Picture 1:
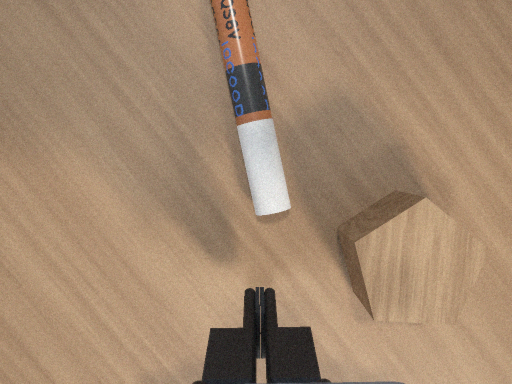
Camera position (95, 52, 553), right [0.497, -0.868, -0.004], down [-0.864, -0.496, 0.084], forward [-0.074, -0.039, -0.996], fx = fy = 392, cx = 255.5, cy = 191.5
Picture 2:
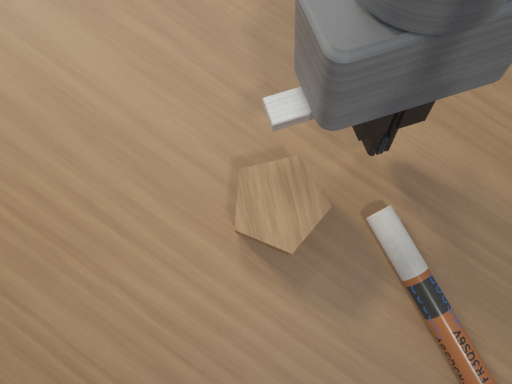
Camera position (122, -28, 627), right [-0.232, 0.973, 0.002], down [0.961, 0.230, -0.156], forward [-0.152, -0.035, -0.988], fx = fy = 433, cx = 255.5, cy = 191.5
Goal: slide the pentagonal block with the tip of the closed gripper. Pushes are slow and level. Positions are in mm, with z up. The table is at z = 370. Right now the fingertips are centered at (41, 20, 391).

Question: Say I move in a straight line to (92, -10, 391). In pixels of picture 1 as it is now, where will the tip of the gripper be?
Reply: (382, 239)

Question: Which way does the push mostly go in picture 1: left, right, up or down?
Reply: right

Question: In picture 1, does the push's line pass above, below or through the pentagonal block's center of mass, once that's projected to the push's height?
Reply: Above it

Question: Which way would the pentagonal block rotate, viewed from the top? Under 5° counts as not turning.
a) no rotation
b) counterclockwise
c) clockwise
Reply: c
